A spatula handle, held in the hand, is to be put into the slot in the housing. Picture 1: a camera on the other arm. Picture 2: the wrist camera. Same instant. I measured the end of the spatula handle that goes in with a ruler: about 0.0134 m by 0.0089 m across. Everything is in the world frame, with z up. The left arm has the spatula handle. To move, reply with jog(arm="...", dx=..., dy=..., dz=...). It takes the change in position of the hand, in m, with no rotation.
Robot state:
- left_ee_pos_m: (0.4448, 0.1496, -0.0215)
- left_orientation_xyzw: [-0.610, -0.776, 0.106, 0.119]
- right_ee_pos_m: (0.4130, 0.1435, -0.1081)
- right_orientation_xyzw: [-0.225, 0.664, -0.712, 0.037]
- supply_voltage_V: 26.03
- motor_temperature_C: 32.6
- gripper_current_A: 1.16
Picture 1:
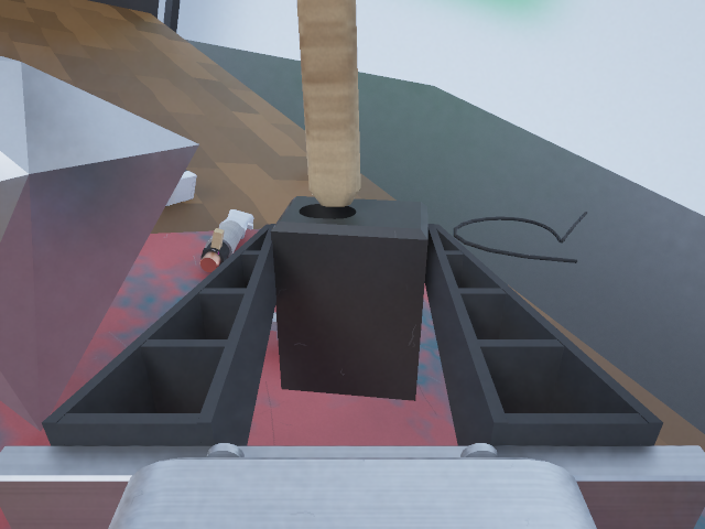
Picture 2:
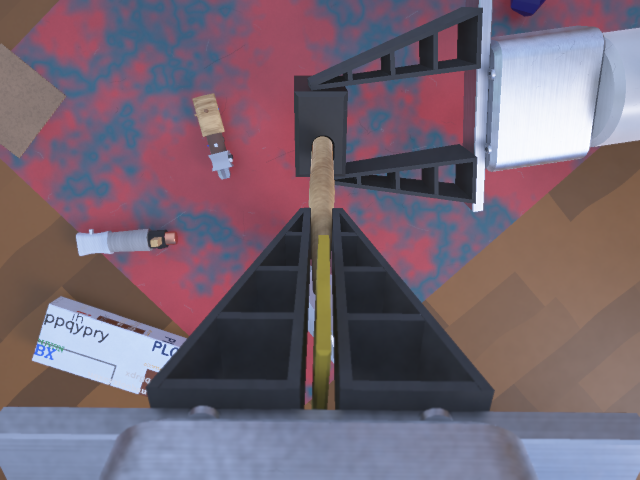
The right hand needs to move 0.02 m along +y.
jog(arm="right", dx=0.0000, dy=0.0200, dz=0.0000)
